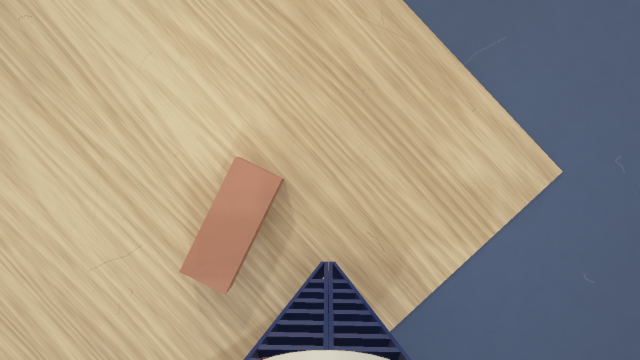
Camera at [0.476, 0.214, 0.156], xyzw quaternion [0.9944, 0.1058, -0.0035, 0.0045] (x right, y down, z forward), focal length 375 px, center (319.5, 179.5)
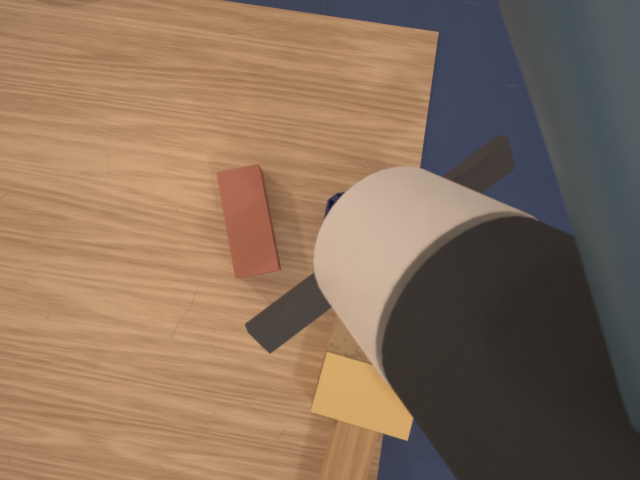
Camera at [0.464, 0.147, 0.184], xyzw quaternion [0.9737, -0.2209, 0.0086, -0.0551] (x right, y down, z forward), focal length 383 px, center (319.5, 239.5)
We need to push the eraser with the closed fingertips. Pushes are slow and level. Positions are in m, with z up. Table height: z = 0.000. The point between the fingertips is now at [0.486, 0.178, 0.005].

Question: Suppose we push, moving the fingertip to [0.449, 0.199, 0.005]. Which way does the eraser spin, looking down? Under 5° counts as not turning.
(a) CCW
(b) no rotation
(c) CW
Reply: a

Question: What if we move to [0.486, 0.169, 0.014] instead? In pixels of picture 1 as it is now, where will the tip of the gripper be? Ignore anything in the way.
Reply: [323, 298]

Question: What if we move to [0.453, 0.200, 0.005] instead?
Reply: [260, 199]

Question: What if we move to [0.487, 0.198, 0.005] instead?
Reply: [341, 222]
